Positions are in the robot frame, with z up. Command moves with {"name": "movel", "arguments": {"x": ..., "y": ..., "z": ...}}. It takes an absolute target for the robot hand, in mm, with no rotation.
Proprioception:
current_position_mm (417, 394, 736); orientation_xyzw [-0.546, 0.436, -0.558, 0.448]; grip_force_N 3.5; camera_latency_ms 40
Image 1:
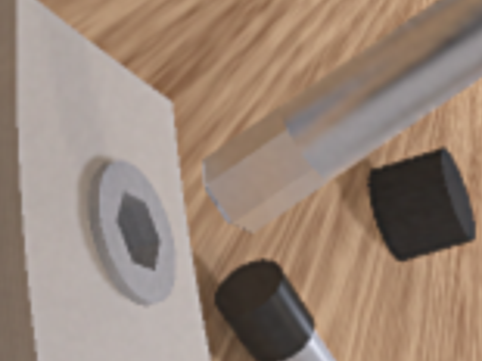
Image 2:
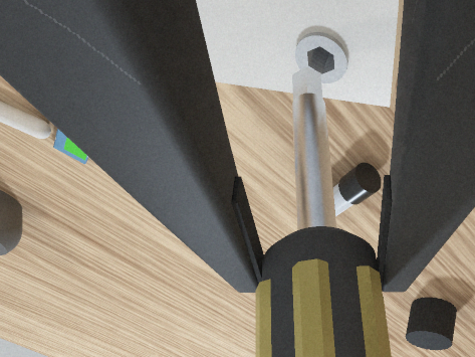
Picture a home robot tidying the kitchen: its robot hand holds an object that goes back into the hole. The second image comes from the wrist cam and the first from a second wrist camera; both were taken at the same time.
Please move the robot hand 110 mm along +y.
{"name": "movel", "arguments": {"x": 417, "y": 504, "z": 736}}
